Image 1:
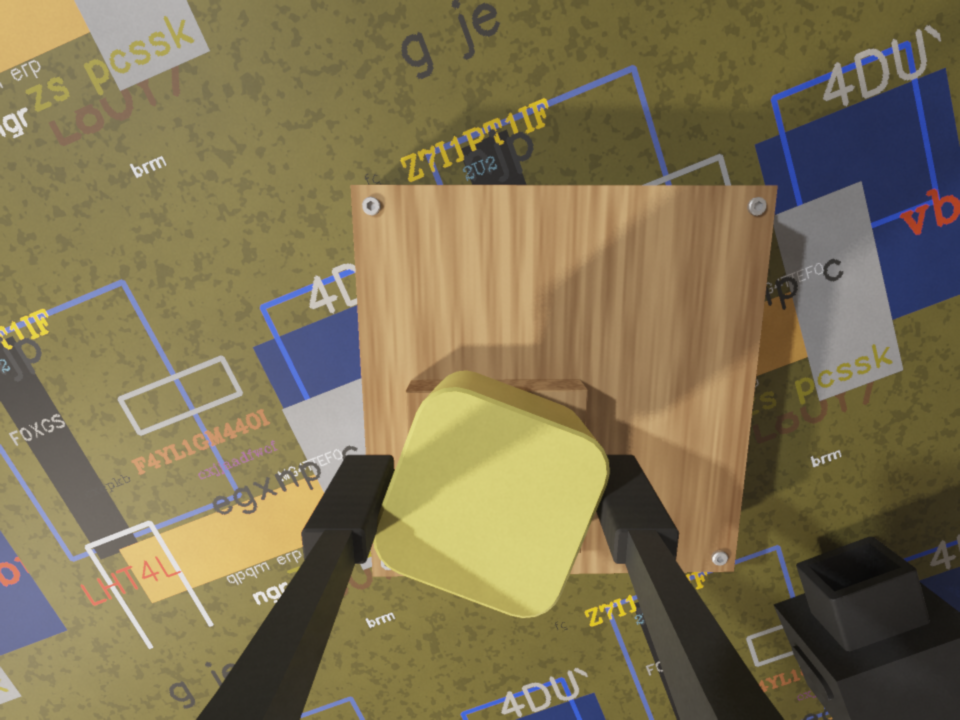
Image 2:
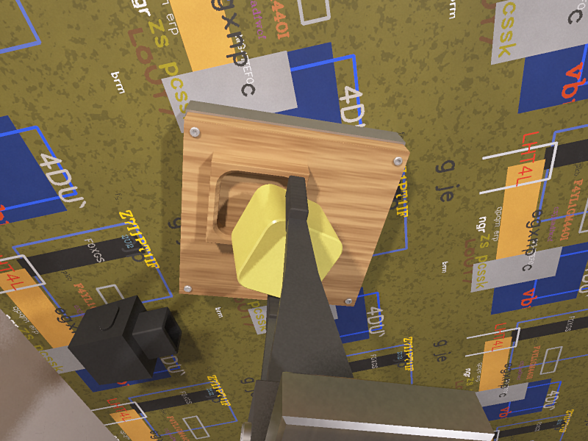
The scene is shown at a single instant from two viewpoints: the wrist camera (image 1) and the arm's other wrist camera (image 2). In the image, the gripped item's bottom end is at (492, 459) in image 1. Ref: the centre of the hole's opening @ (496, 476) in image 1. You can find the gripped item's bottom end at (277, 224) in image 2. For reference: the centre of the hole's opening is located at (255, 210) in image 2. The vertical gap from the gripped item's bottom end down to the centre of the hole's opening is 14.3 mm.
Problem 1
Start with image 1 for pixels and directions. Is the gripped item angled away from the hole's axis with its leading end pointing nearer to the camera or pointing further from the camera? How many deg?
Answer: Further, 7.8°
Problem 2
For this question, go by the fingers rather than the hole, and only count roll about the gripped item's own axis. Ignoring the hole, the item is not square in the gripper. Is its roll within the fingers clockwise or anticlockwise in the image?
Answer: Clockwise
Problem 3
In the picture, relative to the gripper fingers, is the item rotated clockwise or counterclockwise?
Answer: It's rotated clockwise.
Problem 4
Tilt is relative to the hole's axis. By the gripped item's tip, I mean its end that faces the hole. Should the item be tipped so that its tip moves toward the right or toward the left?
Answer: Its tip should move toward the left.
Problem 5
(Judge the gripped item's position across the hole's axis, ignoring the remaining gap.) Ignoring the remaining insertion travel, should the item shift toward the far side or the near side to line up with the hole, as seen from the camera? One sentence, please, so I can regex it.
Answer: It should shift toward the far side.
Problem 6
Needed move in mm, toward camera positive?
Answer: -11 mm
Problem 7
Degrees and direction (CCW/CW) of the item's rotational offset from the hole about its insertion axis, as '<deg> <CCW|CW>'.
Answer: 20.9 CW
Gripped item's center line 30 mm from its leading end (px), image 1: (490, 501)
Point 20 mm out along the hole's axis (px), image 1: (499, 510)
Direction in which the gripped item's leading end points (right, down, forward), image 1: [0.02, -0.09, 1.00]
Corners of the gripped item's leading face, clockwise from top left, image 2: (262, 180), (326, 208), (289, 262), (227, 240)
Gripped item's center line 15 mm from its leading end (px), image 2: (283, 241)
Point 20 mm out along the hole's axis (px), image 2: (255, 231)
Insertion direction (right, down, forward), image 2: [-0.08, -0.54, 0.84]
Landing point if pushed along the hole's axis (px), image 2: (276, 209)
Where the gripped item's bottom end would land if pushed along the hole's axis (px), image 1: (491, 439)
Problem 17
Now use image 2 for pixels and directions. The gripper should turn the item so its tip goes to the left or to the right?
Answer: So the tip goes to the right.
